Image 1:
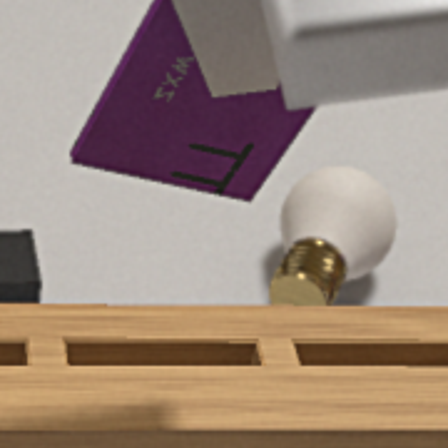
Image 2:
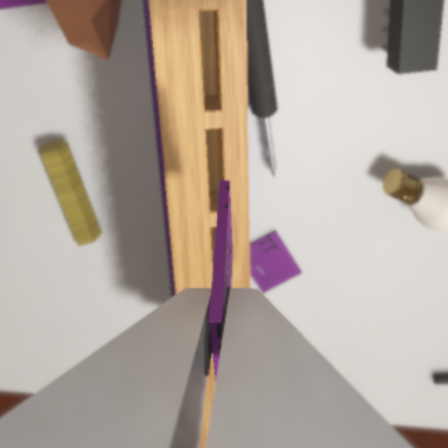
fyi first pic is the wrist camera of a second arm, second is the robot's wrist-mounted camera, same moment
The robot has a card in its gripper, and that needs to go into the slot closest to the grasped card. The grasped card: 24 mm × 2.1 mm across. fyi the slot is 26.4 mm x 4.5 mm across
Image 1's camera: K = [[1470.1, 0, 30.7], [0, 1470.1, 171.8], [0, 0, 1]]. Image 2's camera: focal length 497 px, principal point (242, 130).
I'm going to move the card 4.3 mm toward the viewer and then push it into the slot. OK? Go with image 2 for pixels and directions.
Not yet. That move goes the wrong way. Swing the card's back end 11 degrees to the right and 14 degrees toward the viewer, pivoting on its leading end. Shift the card 4.3 mm away from the viewer. Then push it straight in.
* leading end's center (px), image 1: (160, 178)
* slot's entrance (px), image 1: (163, 351)
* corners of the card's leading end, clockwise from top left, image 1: (69, 152), (247, 191), (250, 203), (70, 164)
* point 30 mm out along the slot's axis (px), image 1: (195, 176)
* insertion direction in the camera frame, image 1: [-0.08, 0.79, 0.61]
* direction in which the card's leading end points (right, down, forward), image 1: [-0.35, 0.65, 0.68]
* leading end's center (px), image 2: (226, 218)
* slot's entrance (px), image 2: (215, 172)
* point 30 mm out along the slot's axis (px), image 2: (228, 234)
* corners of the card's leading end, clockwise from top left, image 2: (219, 179), (229, 179), (233, 251), (224, 251)
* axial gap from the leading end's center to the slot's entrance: 29.6 mm
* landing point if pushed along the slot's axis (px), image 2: (214, 158)
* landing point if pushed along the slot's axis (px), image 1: (132, 352)

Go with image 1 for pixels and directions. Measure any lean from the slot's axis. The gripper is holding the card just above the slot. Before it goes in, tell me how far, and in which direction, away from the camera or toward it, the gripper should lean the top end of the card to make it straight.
5 degrees, away from the camera

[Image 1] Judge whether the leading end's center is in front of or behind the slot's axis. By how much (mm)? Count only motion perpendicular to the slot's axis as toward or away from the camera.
in front, 1.2 mm
